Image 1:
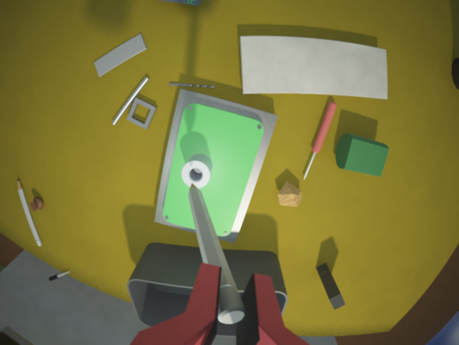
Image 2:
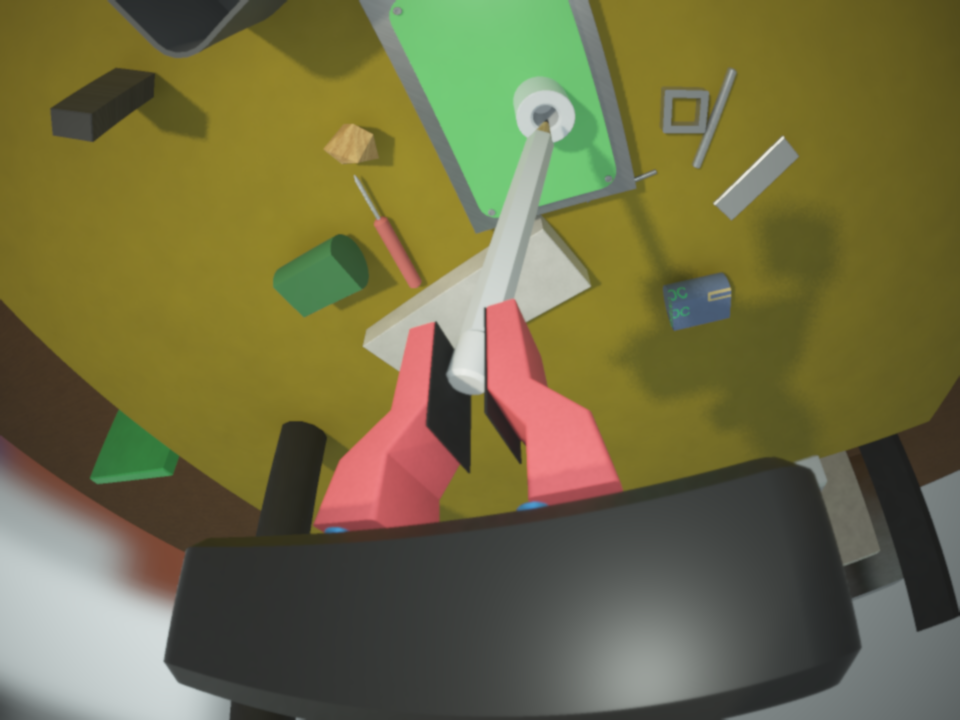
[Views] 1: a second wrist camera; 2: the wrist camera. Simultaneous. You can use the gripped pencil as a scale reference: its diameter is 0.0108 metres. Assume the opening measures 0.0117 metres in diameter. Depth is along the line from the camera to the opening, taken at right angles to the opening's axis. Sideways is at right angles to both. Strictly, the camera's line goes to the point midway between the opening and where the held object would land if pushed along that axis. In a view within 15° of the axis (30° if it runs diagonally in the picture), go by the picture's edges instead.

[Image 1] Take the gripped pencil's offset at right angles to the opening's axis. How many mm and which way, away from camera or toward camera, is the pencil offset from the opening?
3.6 mm away from the camera.

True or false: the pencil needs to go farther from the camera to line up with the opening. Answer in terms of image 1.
False

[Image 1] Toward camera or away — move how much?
3.6 mm toward the camera.

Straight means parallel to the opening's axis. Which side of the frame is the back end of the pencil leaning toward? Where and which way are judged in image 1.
Right
